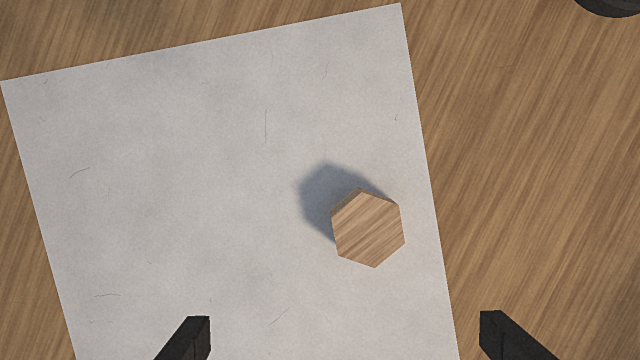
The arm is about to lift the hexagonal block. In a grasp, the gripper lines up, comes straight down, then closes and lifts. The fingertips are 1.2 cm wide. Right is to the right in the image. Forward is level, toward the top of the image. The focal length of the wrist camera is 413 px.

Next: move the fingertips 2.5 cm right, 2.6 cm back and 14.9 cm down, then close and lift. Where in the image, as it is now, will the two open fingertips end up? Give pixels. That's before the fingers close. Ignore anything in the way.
(300, 265) and (425, 263)

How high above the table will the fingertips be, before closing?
1.4 cm

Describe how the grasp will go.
A finger catches its edge, and pushes it aside.

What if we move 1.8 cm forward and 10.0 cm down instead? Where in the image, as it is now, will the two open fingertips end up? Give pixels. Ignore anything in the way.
(253, 215) and (408, 212)

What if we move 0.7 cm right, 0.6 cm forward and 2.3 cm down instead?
(245, 287) and (474, 283)
